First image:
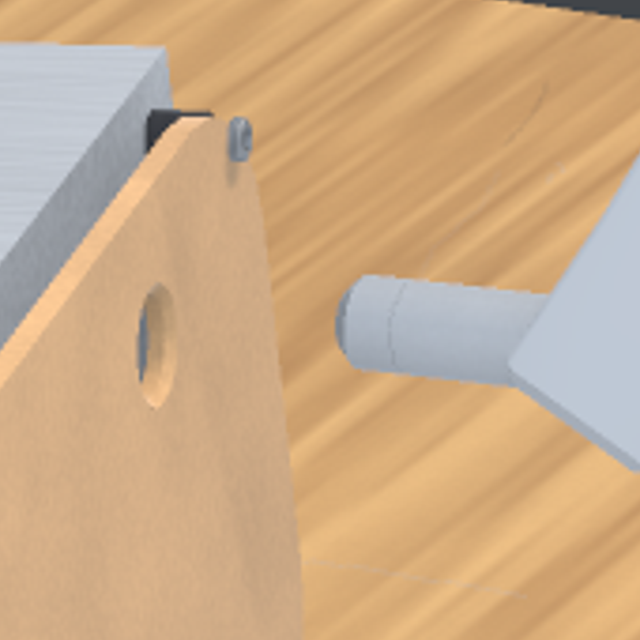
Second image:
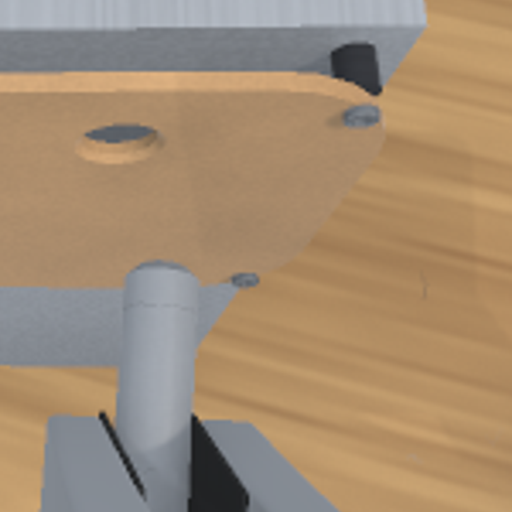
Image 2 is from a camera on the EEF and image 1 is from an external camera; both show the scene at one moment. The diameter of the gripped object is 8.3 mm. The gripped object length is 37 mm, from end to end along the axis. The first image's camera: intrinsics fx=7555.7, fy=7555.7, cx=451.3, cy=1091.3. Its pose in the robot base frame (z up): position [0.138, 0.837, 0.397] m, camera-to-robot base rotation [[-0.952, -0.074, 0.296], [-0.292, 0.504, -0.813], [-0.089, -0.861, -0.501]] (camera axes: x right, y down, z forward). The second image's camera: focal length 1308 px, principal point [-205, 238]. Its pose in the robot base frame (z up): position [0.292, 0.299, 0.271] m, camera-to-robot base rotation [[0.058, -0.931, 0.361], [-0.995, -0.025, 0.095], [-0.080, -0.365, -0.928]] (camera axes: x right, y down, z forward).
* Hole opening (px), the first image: [157, 345]
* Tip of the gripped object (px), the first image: [347, 320]
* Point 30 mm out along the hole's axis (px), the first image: [487, 357]
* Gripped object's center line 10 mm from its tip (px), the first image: [453, 332]
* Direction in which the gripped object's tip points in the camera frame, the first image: [-0.92, -0.14, 0.36]
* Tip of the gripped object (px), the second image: [162, 268]
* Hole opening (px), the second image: [119, 144]
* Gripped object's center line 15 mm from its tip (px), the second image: [154, 394]
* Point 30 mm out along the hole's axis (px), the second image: [134, 385]
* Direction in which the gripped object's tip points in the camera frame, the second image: [0.15, -0.93, 0.33]
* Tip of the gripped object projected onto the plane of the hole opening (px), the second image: [153, 139]
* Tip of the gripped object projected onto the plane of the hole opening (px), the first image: [168, 314]

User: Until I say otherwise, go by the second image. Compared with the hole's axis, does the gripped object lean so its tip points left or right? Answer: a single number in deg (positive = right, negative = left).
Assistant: 7

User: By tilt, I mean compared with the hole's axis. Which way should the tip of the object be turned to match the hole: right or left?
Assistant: Left

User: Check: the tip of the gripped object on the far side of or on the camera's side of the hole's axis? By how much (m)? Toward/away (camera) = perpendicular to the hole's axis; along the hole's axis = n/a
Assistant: 0.0005 m to the camera's side
